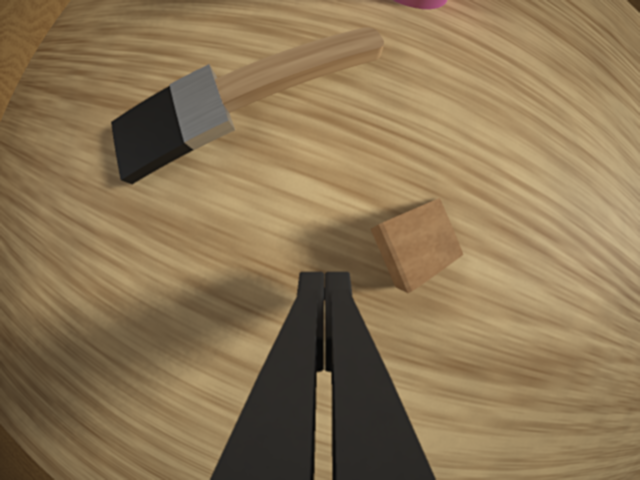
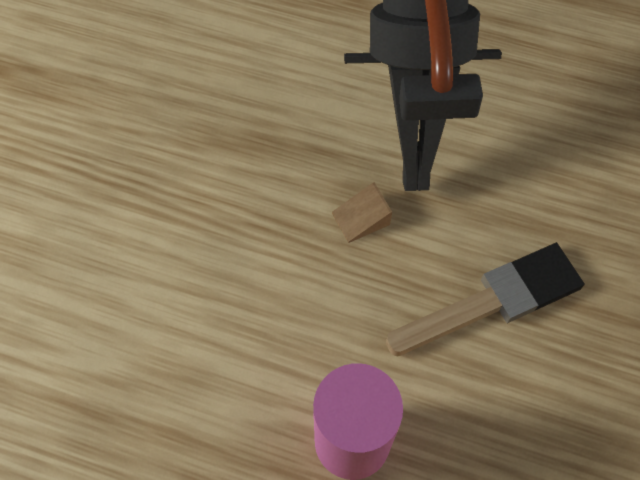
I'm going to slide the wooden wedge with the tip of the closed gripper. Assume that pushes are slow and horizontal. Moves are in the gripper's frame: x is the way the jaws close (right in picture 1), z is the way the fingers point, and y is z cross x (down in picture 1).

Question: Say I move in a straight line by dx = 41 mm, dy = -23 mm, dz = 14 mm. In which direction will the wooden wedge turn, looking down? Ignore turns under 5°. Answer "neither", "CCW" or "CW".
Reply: CW
